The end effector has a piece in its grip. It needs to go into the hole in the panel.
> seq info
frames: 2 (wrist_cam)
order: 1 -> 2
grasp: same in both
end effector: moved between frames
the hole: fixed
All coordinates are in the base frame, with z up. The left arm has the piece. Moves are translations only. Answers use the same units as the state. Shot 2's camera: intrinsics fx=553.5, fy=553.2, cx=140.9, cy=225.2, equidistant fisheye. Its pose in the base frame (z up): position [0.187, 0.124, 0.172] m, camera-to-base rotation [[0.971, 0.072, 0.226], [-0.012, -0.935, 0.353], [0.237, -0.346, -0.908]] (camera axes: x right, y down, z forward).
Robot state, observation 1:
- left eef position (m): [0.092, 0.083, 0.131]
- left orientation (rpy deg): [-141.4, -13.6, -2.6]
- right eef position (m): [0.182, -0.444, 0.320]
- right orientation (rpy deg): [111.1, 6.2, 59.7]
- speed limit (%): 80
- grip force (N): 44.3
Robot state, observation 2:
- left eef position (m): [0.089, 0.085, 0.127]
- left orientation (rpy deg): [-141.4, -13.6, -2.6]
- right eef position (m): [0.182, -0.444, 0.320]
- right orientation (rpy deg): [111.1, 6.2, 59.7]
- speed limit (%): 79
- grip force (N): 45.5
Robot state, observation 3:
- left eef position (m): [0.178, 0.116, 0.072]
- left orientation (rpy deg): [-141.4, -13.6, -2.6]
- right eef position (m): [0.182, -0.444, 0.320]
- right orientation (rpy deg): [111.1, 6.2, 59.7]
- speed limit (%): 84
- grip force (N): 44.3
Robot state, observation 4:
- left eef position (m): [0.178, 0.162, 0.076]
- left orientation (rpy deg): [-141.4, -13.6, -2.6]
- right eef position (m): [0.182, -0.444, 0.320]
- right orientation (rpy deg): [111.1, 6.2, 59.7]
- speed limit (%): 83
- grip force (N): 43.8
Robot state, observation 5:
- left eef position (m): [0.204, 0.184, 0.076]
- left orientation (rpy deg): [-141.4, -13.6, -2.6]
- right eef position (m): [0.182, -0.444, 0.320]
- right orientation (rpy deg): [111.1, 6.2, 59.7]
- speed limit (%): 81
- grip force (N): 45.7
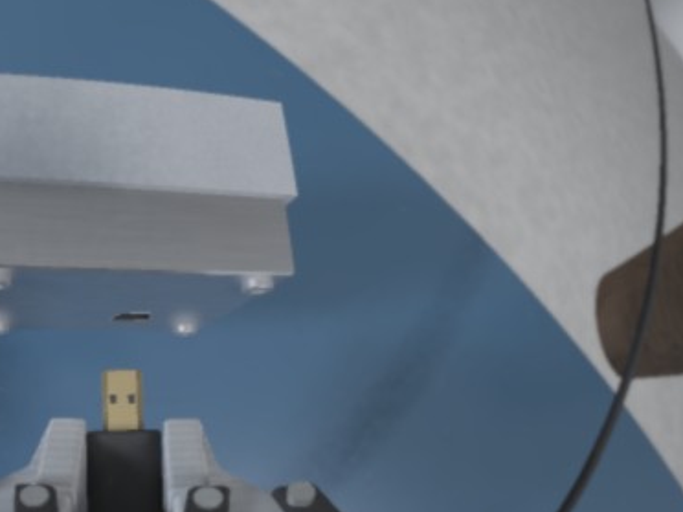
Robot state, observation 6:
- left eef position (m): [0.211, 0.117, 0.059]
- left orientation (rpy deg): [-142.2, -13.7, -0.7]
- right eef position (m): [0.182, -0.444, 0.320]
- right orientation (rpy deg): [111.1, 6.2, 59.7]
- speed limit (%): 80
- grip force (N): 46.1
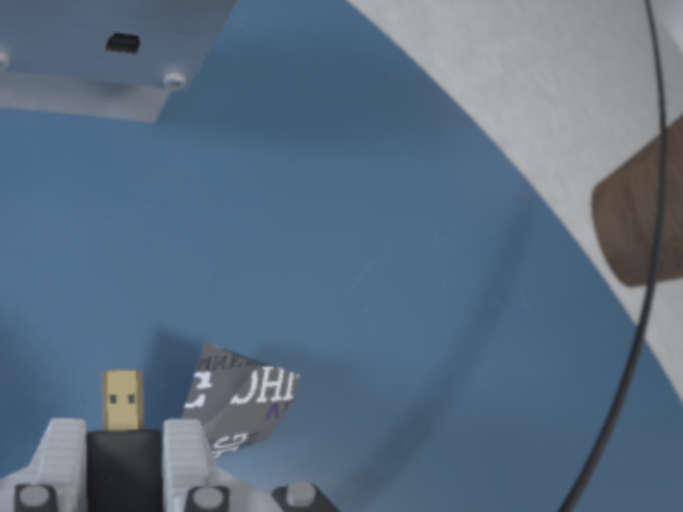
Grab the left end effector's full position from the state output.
[0.211, 0.117, 0.059]

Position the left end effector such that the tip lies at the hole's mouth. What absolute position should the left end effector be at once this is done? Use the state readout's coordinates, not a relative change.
[0.211, 0.199, 0.058]

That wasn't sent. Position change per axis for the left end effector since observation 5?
[0.007, -0.067, -0.017]
